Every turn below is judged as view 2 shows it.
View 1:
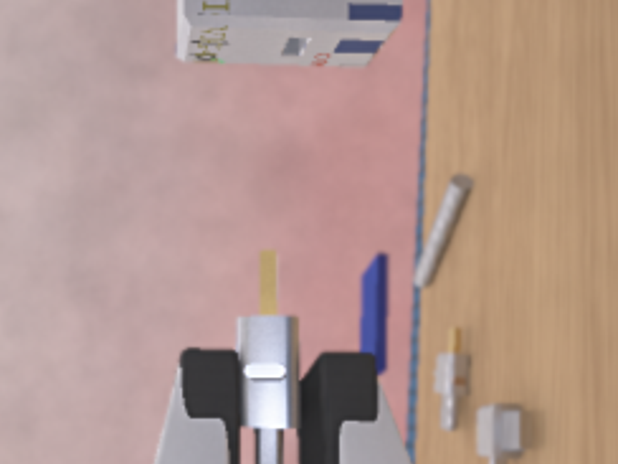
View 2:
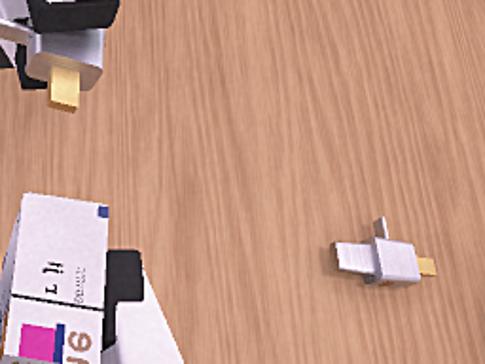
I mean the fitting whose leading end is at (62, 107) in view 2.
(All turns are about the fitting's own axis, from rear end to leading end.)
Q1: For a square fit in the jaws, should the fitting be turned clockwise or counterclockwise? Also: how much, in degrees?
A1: counterclockwise, 12 degrees
